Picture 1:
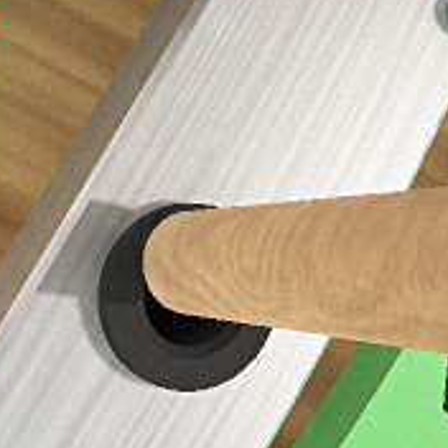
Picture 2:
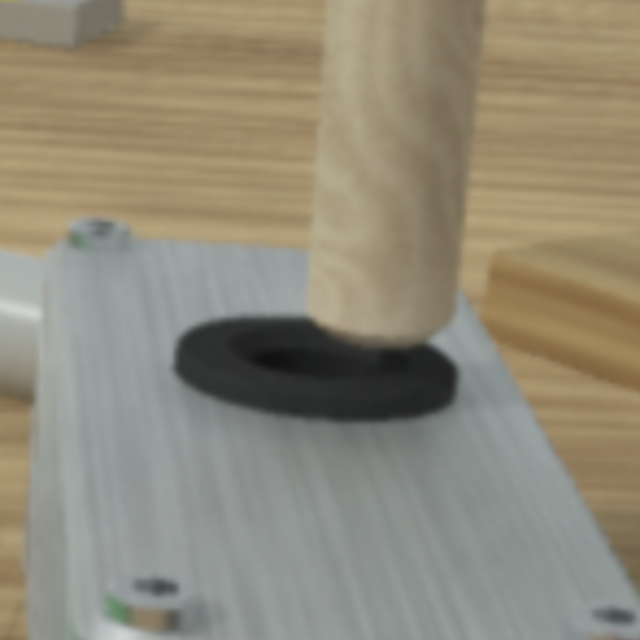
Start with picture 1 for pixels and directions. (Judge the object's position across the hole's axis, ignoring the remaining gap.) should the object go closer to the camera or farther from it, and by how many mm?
farther from the camera, 3.4 mm
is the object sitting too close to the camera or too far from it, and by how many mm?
too close to the camera, 3.4 mm
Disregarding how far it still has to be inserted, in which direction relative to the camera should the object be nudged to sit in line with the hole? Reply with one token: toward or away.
away
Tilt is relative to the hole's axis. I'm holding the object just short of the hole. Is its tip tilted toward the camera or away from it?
Toward the camera.
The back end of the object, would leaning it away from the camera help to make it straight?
No
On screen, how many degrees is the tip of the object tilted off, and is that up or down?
3°, down
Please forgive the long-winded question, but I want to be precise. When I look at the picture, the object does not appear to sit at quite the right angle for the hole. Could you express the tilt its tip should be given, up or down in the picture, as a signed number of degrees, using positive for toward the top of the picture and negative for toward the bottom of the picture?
+3°
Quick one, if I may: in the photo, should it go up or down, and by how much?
Down, 4.5 mm
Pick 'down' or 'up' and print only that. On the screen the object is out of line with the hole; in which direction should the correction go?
down
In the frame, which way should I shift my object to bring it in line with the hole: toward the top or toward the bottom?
bottom
